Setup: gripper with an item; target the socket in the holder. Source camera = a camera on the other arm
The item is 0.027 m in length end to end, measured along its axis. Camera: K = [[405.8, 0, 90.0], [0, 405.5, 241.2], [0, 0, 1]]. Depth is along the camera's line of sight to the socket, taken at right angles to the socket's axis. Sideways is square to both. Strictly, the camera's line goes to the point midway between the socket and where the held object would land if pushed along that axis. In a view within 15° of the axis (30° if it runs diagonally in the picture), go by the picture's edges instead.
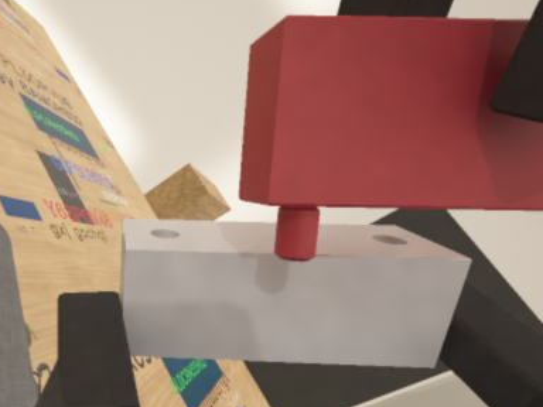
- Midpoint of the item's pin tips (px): (438, 261)
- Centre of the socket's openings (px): (275, 236)
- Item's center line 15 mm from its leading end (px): (458, 140)
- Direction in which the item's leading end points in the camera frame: [-0.02, 0.99, 0.17]
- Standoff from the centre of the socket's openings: 2.5 mm
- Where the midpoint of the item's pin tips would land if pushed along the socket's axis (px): (433, 279)
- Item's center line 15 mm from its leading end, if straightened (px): (477, 140)

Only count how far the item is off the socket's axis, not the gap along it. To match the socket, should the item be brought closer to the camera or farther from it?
Farther

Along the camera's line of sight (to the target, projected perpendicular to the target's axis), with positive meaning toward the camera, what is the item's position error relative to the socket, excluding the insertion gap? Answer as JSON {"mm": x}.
{"mm": 6.4}

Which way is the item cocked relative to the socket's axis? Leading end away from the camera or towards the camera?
Towards

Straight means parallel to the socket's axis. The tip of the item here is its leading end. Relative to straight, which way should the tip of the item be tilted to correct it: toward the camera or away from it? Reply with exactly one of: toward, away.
away

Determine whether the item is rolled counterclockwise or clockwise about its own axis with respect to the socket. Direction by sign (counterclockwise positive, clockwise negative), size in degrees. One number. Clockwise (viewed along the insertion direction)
+2.5

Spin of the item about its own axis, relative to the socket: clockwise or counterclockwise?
Counterclockwise

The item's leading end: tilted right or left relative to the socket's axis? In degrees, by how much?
5.2° right

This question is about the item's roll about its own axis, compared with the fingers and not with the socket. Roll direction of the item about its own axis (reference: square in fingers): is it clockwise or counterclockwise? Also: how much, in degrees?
18.2° clockwise

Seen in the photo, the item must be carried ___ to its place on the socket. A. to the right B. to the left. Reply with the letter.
B
